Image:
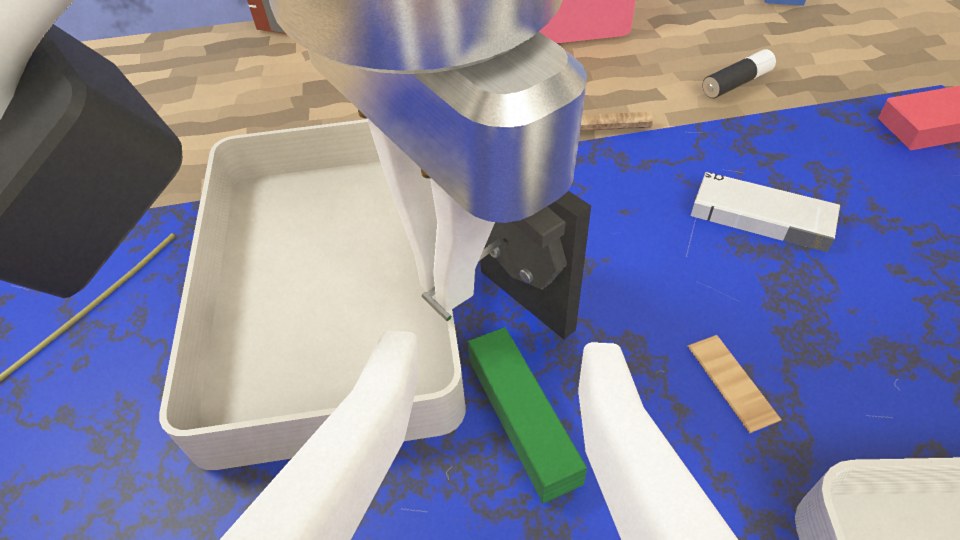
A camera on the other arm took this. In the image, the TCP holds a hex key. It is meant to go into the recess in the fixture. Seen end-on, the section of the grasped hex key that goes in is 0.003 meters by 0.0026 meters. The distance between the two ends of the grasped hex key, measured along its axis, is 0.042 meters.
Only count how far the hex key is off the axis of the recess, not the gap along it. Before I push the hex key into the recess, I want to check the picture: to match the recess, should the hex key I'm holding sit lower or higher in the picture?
lower
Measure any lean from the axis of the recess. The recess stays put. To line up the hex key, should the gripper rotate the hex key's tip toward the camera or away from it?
Rotate the tip 4° away from the camera.
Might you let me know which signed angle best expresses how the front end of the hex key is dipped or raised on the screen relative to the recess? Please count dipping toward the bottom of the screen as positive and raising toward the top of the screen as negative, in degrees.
-2°
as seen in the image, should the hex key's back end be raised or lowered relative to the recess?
it should be raised.
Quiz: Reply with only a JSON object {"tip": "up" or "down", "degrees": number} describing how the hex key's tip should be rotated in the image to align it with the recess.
{"tip": "down", "degrees": 2}
